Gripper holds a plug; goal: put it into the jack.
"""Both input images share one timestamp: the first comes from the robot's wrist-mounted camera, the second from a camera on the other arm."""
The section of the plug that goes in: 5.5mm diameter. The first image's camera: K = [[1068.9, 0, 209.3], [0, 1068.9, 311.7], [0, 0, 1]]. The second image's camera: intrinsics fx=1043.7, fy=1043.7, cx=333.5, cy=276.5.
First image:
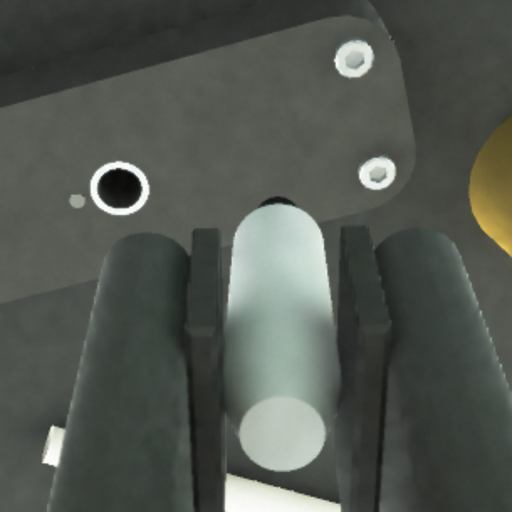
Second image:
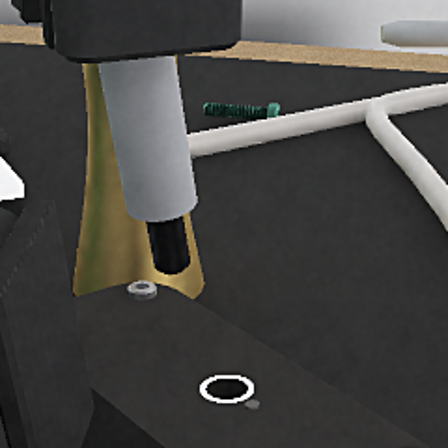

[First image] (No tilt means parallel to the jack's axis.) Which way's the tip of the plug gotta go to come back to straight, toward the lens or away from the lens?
Toward
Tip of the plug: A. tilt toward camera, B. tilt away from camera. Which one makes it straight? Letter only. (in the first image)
A
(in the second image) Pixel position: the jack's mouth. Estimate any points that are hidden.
[227, 388]
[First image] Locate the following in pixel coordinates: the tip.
[277, 216]
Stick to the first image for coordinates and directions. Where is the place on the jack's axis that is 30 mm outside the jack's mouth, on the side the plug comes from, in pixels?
[109, 314]
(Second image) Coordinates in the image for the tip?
[173, 267]
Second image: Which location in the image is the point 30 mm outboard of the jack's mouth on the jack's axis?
[226, 186]
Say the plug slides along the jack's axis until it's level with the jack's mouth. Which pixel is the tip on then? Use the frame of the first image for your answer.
[270, 178]
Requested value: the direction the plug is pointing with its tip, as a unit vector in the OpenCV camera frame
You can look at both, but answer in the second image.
[0.06, 0.84, 0.55]
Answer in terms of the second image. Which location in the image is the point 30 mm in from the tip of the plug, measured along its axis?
[140, 80]
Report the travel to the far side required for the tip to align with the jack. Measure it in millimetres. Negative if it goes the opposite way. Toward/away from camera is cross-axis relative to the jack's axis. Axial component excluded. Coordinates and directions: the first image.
0.4
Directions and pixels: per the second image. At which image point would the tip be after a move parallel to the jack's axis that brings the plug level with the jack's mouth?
[174, 329]
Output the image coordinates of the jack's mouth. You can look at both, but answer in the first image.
[119, 188]
